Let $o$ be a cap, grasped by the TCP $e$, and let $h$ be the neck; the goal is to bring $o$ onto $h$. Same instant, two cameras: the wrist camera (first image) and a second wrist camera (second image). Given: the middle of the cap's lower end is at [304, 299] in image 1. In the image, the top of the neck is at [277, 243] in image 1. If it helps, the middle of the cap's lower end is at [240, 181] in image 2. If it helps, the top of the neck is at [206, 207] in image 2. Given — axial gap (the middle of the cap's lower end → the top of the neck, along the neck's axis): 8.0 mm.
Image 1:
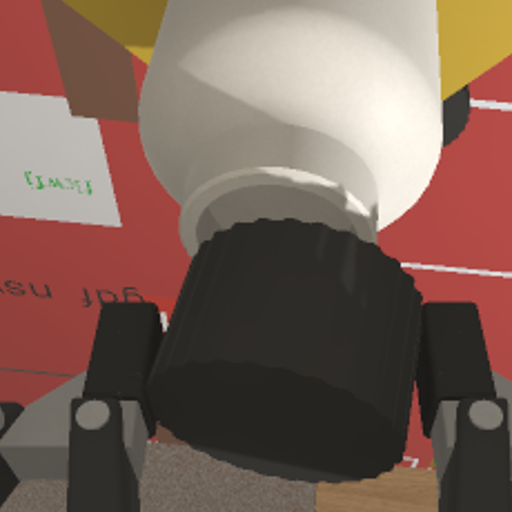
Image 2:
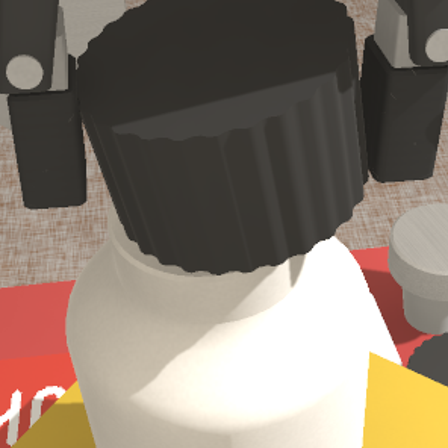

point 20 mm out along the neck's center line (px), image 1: [264, 344]
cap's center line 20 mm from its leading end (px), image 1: [278, 404]
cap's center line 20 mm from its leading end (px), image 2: [215, 75]
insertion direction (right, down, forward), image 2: [0.09, 0.73, 0.67]
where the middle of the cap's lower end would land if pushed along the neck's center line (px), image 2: [242, 220]
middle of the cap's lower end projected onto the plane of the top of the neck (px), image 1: [308, 261]
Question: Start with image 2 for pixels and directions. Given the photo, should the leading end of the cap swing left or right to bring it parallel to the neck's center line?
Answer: left
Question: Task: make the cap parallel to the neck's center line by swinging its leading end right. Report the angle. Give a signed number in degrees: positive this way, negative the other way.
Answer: -7
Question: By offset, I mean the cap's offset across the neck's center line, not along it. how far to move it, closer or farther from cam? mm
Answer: farther, 3.8 mm
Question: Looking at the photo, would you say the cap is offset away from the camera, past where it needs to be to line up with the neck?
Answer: No
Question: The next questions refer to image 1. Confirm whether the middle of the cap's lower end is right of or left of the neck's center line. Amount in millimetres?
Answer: right, 5.6 mm
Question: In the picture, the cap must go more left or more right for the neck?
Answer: More left
